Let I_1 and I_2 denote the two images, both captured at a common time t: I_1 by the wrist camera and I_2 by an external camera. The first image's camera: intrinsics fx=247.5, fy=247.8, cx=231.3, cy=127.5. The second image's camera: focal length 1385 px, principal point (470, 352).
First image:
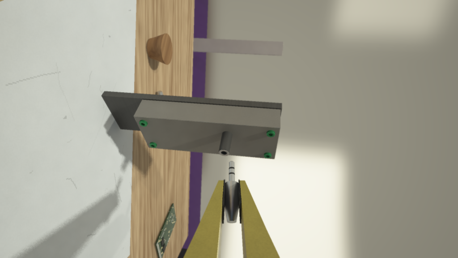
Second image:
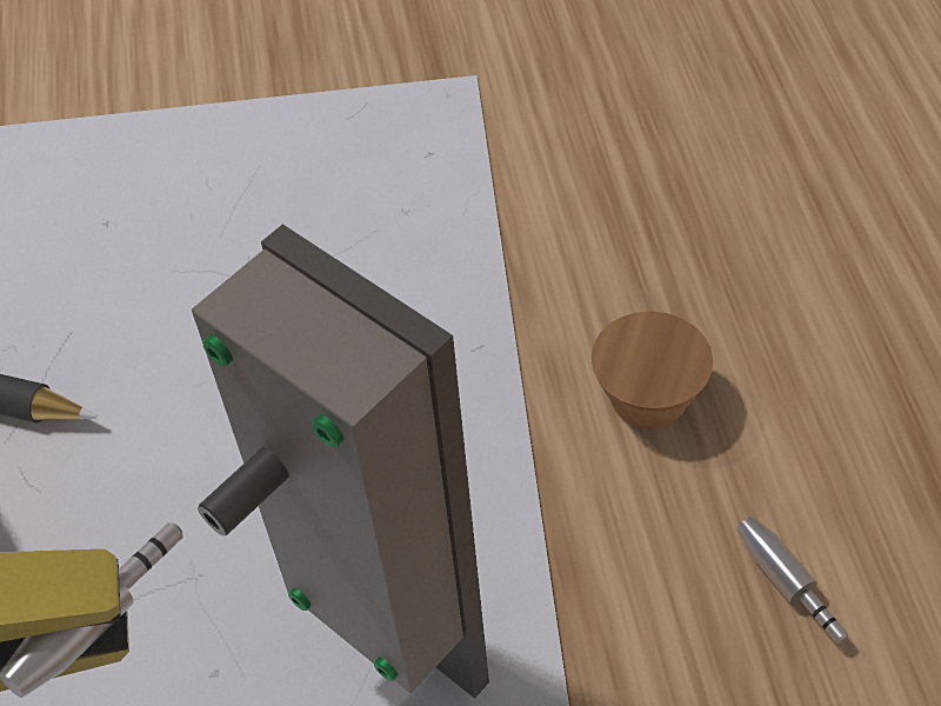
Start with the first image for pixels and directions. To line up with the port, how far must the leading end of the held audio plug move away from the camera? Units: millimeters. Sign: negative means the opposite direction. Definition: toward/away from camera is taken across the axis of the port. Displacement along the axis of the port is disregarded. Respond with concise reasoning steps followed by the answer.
The first image: tip at (231, 161), port at (223, 152)
The second image: tip at (177, 528), port at (211, 521)
Let g be the gap along the axis, d the offset away from the first image's camera, and s the offset to the right in the first image
s ≈ 5.7 mm
In the first image it looks 4.6 mm out along the axis: 0.83 g + 0.56 d - 0.01 s = 4.6
In the second image it looks -2.9 mm across the axis (down is positive): 0.92 d - 0.39 s = -2.9
Solving: g = 6.1 mm, d = -0.7 mm
Final answer: +0.7
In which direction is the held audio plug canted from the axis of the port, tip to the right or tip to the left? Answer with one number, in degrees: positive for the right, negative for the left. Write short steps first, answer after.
Tip at (231, 161)
30 mm back along its center line: (231, 211)
If it were straight, that would be at (224, 209)
The difference has a component of 7.6 px to the right
At about 1.84 px/mm, that's 7.6 / 1.84 = 4.1 mm
Its tail end leans asin(4.1 / 30) = 8° that way, so its tip points to the left
Final answer: -8
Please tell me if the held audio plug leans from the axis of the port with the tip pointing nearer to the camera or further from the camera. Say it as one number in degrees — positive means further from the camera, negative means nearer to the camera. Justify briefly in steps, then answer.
If it were straight, the held audio plug would be seen about 58° from end-on
It's seen about 63° from end-on
Its tail end leans 63 - 58 = 5° further from the camera, so its tip points nearer to the camera
Final answer: -5
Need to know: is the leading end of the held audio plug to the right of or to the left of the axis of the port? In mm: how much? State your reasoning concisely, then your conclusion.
Tip at (231, 161), port at (223, 152)
Gap along the axis ≈ 6.1 mm
Pushed straight in, it lands at (233, 153)
Its miss has a component of 9.0 px to the right
Scale that way ≈ 1.58 px/mm
Offset = 9.0 / 1.58 = 5.7 mm
Final answer: Right, 5.7 mm
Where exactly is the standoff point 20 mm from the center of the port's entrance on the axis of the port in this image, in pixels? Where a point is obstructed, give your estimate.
(218, 181)
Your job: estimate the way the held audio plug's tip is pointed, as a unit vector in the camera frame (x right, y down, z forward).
[0.00, -0.82, 0.57]
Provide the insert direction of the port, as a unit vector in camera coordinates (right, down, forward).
[0.13, -0.76, 0.64]
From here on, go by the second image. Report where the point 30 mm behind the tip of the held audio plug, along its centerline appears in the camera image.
(39, 658)
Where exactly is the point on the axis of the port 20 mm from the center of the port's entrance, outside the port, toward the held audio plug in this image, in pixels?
(121, 604)
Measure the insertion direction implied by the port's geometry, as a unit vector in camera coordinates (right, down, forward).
[0.65, -0.62, 0.43]
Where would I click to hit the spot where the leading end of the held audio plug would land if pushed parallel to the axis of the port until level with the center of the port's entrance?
(204, 503)
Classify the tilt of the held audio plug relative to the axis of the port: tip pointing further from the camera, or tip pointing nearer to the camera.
Further
